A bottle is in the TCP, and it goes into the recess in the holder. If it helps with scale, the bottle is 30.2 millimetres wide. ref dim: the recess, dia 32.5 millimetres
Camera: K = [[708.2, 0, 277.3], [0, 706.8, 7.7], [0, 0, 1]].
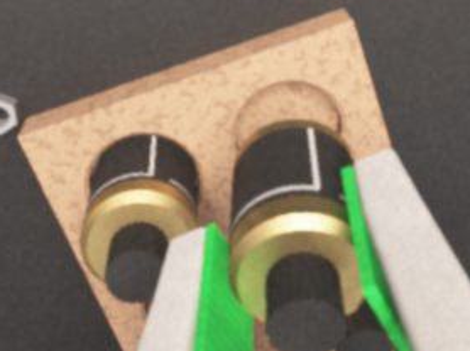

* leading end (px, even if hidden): (293, 166)
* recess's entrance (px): (289, 134)
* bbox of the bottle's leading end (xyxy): [241, 121, 345, 208]
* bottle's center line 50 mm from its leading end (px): (306, 329)
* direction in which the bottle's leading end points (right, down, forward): [-0.02, -0.40, 0.92]
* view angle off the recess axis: 28°
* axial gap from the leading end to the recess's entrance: 32.9 mm
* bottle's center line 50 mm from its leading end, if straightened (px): (335, 302)
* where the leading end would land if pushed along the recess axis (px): (276, 110)
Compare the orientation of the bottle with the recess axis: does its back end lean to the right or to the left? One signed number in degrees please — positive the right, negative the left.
-8
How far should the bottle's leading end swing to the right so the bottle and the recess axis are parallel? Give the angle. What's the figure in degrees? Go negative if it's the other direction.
-8
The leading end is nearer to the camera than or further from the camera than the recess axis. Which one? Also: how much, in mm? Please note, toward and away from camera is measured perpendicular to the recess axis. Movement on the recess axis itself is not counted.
nearer, 8.9 mm
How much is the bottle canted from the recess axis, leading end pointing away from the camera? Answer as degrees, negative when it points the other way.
-5
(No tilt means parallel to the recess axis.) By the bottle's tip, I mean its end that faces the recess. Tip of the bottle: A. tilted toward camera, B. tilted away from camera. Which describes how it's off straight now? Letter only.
A
